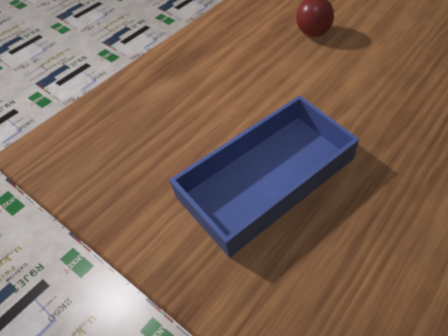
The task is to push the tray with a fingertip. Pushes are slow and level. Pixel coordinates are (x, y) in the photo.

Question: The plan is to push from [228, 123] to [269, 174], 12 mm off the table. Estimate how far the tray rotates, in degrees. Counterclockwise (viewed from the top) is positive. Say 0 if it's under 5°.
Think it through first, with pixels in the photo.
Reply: In the photo, it goes mostly down.
The center of mass is at [268, 171].
The push's line passes through the center of mass.
Pushing down, through the center of mass, slides it with almost no turn.
Answer: 0
